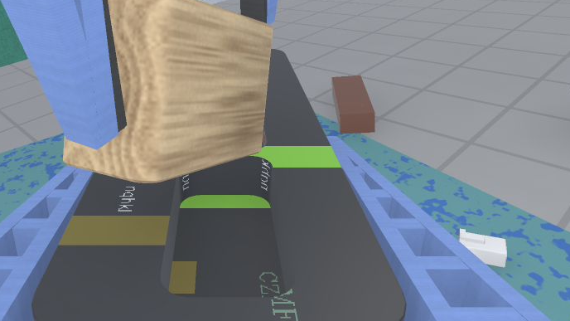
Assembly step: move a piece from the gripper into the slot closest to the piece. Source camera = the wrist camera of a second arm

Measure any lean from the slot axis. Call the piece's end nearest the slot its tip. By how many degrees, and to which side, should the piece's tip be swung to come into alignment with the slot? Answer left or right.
6 degrees, right

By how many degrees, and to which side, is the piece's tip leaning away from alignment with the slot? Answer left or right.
6 degrees, left

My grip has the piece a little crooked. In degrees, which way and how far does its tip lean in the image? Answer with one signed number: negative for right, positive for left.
6°

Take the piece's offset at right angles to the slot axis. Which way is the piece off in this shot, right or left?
It's off to the left.

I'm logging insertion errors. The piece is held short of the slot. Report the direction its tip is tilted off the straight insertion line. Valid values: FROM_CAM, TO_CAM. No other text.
TO_CAM
